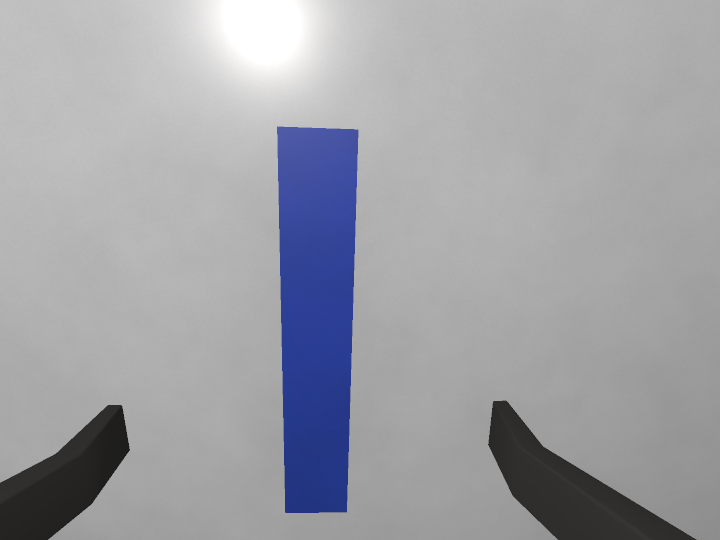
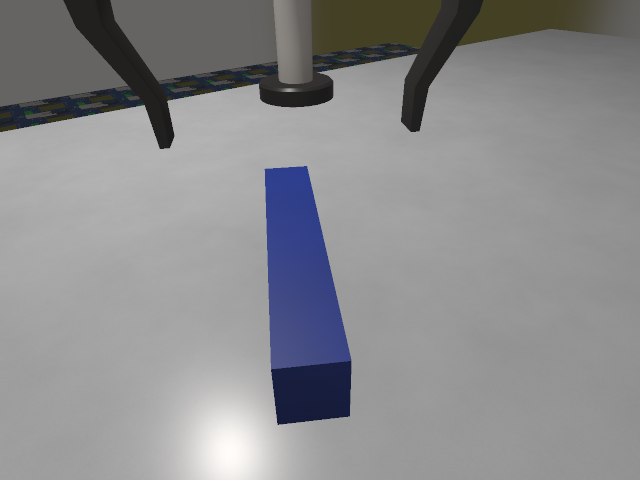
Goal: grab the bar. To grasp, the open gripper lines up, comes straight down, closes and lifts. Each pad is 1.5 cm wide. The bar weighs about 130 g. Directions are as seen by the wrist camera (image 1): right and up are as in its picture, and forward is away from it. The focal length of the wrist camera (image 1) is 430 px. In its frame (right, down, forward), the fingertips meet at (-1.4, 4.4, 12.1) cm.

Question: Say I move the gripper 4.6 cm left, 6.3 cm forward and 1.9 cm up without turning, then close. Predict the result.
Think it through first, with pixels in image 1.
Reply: Open fingertips: (98, 328) and (338, 327)
Their height above the table: 1.5 cm
Way in: a finger hits the bar at (339, 360).
Answer: A finger hits the bar on the way in.

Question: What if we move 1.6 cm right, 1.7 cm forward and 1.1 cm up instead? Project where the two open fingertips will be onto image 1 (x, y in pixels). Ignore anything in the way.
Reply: (205, 374) and (523, 371)

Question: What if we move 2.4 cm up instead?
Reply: (126, 340) and (490, 338)

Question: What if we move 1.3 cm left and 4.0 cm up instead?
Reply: (80, 284) and (446, 283)

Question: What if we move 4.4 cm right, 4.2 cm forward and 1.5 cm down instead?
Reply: (304, 427) and (572, 424)
